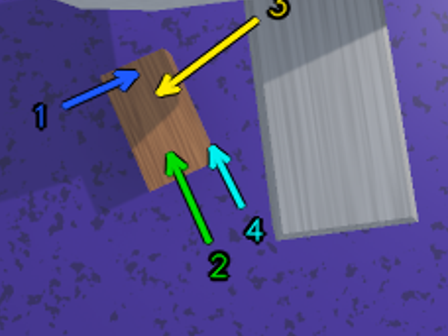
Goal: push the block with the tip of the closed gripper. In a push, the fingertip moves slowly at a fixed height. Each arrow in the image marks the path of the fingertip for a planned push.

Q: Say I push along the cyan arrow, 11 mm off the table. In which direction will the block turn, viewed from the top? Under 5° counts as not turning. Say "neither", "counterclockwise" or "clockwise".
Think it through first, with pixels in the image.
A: The push goes from [241, 205] to [212, 148].
In the image, it goes mostly up.
The center of mass is at [161, 118].
The push's line passes right of the center of mass.
Pushing up, right of the center of mass, turns it counterclockwise.
Answer: counterclockwise
